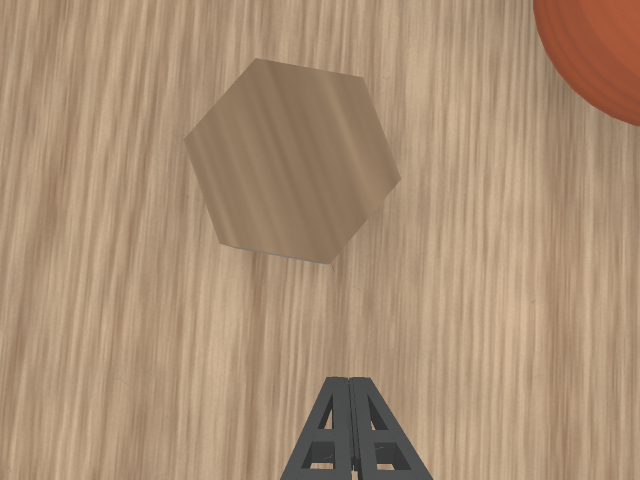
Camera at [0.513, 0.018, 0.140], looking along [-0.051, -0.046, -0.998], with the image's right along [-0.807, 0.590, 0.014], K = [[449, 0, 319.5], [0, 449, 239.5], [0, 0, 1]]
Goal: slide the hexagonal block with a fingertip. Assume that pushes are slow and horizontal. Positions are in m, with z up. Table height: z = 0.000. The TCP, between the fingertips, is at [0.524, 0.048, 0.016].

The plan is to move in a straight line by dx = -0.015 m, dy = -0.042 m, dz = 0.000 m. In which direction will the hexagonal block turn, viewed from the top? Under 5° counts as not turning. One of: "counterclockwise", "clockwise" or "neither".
neither

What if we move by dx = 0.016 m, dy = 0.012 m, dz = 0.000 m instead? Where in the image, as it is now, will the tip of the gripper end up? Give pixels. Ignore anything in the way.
[324, 456]

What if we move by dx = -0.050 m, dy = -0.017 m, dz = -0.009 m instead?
[447, 228]
